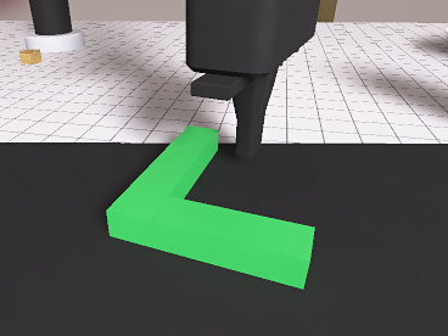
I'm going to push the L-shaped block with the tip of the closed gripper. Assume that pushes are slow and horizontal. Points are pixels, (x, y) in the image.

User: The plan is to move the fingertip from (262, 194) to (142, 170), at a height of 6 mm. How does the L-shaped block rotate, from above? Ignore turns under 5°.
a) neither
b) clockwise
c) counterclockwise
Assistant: c
